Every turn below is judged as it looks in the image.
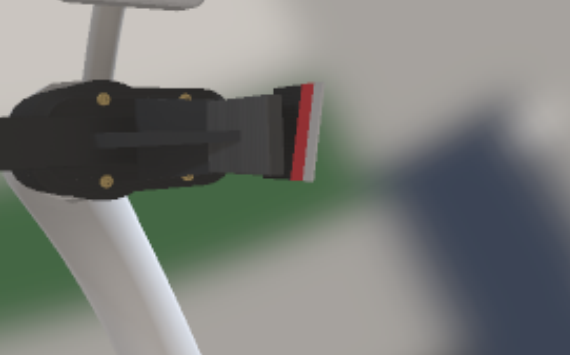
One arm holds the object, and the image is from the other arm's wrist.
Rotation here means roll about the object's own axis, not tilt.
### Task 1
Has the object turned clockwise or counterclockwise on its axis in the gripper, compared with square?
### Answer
clockwise
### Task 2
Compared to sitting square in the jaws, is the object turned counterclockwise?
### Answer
no
